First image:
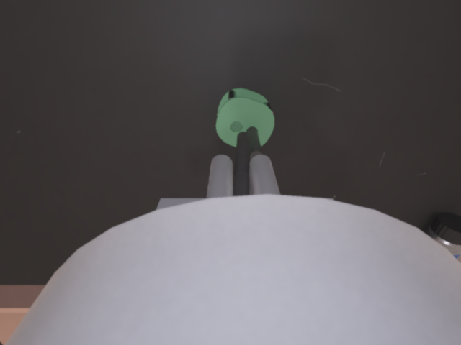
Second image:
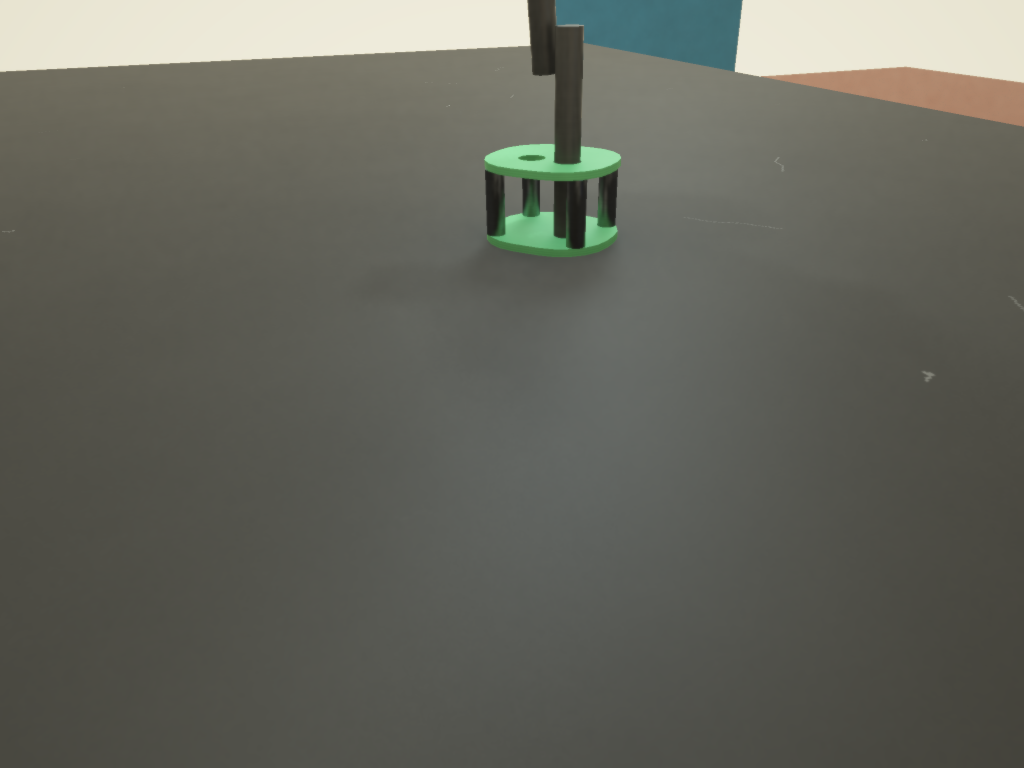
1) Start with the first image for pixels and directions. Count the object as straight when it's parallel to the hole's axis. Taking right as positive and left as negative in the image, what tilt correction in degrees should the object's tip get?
-4°
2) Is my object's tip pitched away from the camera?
No.
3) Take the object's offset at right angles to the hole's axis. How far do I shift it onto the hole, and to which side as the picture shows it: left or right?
3 mm to the left
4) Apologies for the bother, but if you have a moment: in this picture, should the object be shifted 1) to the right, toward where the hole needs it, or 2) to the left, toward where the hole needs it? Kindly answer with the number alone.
2
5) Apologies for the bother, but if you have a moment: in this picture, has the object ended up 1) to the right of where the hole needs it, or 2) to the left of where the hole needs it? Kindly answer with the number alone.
1
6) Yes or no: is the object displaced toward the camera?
Yes
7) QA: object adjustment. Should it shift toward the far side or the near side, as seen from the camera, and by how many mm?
Far side, 2 mm
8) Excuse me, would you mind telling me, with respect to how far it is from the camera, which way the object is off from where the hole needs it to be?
Too near the camera
